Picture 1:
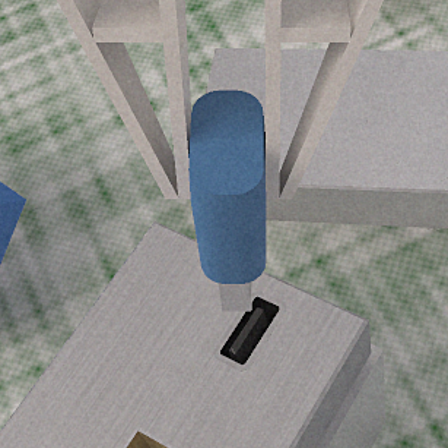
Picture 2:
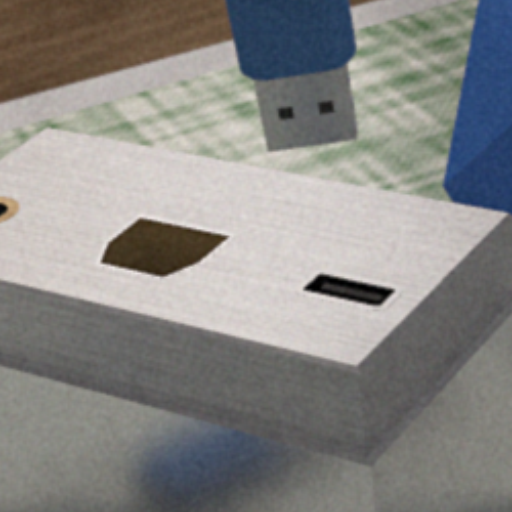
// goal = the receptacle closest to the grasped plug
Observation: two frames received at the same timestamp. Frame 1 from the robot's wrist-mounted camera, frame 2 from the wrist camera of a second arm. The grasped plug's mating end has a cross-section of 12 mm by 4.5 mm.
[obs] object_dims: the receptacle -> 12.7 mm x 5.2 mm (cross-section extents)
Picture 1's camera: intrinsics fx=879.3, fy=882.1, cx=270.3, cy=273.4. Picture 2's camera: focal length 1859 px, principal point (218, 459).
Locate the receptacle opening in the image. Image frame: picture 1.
(250, 330)
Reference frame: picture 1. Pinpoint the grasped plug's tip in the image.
(237, 274)
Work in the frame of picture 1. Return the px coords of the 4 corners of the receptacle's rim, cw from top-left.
(256, 295), (281, 307), (243, 366), (218, 353)
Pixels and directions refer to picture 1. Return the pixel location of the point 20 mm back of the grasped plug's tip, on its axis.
(231, 206)
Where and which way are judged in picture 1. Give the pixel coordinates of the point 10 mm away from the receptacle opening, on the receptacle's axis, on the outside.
(241, 303)
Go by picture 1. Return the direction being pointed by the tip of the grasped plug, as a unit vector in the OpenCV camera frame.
[0.00, 0.44, 0.90]
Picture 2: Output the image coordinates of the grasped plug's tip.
(312, 137)
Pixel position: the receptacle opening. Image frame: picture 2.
(349, 290)
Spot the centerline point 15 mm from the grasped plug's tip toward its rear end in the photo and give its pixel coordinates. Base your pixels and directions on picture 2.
(294, 38)
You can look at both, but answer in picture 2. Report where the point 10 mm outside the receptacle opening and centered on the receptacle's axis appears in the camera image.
(343, 227)
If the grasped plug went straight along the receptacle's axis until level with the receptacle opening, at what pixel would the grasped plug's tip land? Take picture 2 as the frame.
(328, 297)
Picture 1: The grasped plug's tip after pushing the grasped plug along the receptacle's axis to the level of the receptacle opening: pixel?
(259, 345)
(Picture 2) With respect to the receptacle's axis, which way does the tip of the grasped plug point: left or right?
right
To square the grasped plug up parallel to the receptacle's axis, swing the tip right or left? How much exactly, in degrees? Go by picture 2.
4° left
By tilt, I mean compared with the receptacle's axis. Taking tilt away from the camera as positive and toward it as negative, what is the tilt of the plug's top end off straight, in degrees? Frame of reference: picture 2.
-7°
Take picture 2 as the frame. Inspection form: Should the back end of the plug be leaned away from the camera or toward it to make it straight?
The back end should be leaned 7° away from the camera.
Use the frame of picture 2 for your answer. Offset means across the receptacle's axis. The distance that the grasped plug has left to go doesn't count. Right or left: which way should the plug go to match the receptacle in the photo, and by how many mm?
Right, 3.0 mm
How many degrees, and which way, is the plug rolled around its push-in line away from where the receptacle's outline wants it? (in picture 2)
31° counterclockwise.
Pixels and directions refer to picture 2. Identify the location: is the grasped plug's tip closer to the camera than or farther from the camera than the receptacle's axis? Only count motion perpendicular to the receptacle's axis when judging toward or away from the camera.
closer
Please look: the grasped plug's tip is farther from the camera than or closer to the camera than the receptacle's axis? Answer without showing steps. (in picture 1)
closer
